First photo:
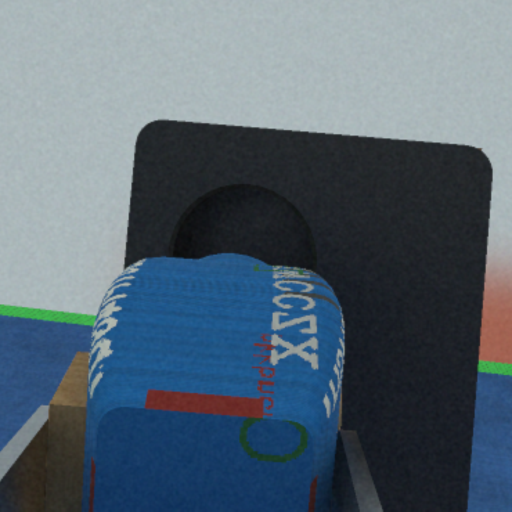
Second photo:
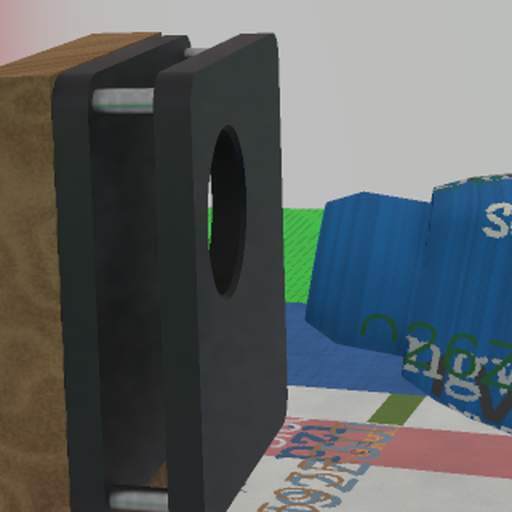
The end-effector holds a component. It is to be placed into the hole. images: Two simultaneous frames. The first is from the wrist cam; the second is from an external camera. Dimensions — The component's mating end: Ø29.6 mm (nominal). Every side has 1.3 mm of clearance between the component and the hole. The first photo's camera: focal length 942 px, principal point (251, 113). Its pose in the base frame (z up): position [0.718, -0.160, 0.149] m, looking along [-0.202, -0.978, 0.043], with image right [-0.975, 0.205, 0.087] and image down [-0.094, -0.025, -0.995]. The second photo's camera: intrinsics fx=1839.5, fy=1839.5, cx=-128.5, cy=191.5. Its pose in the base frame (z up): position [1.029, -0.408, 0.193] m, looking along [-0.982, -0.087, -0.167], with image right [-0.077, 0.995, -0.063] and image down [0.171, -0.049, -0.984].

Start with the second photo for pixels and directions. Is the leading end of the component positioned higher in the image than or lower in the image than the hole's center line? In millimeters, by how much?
Lower, 9 mm
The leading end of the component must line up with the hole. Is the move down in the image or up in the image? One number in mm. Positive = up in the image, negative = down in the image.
9
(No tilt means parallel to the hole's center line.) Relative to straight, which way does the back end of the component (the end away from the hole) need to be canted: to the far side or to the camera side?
Camera side
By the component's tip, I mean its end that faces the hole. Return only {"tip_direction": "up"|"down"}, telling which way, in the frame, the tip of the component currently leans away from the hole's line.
{"tip_direction": "up"}
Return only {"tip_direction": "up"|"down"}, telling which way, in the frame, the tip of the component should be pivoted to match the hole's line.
{"tip_direction": "down"}
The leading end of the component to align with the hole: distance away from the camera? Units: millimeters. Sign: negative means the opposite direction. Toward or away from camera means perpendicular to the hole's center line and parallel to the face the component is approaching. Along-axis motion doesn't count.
-3
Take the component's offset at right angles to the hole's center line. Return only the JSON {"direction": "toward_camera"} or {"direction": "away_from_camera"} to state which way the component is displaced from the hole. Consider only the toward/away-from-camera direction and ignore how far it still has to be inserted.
{"direction": "away_from_camera"}
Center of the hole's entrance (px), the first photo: (241, 259)
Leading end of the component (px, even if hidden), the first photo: (230, 313)
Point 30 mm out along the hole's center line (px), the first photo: (221, 274)
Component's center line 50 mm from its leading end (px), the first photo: (214, 424)
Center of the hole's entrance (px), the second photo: (228, 212)
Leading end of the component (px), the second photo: (315, 261)
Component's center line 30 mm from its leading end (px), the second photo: (478, 290)
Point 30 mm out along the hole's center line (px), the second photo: (387, 214)
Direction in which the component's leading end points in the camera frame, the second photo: [-0.95, -0.17, 0.26]
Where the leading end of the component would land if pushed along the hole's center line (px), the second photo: (230, 259)
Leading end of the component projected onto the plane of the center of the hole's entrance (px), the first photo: (240, 301)
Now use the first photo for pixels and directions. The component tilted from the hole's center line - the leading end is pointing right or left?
Left
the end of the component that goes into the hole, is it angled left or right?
left
